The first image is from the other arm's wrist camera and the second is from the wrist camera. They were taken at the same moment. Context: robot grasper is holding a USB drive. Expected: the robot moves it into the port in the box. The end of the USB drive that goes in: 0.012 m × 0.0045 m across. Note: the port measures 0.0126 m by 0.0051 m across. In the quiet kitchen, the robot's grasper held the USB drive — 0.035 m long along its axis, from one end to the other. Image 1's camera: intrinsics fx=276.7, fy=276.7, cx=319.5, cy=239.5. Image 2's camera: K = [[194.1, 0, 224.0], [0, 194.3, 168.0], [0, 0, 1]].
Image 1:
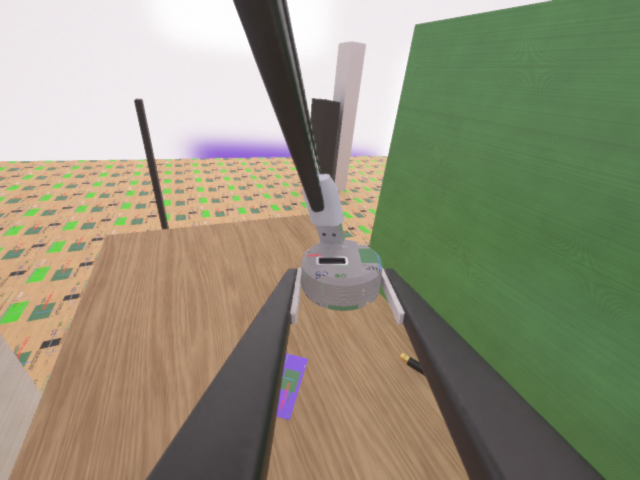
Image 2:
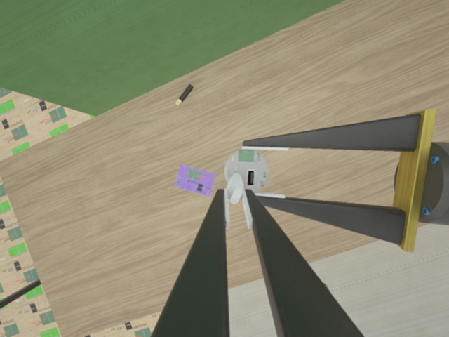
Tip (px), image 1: (332, 240)
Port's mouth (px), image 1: (332, 260)
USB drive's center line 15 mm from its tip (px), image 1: (326, 216)
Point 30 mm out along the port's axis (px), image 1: (333, 199)
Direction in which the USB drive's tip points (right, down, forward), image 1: [0.23, 0.77, 0.59]
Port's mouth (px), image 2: (250, 177)
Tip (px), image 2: (233, 176)
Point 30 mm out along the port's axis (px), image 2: (251, 185)
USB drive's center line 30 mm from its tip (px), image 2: (235, 193)
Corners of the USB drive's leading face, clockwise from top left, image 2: (233, 169), (238, 171), (232, 183), (227, 181)
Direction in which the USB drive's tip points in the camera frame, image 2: [-0.02, -0.35, 0.94]
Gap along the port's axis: 0.0023 m
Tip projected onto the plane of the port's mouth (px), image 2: (233, 176)
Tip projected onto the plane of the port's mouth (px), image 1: (332, 244)
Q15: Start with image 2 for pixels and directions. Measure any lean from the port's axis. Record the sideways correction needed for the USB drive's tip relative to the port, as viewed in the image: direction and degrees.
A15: Right, 8°
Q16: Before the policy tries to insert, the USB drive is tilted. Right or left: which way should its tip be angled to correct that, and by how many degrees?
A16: Right, 8 degrees
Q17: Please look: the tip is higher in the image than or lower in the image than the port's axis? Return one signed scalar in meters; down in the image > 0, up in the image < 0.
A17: -0.0014
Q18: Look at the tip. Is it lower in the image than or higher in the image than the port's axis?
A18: Higher
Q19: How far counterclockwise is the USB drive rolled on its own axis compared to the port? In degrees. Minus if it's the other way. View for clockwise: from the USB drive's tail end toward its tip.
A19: -22
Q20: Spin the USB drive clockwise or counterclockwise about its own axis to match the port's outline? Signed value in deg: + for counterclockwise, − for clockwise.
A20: 22
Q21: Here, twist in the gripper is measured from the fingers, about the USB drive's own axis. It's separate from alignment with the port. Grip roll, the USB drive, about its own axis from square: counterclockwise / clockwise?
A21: Clockwise
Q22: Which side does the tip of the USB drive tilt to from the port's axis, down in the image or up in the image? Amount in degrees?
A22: Up, 13°
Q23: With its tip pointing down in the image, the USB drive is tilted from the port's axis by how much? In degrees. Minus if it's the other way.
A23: -13
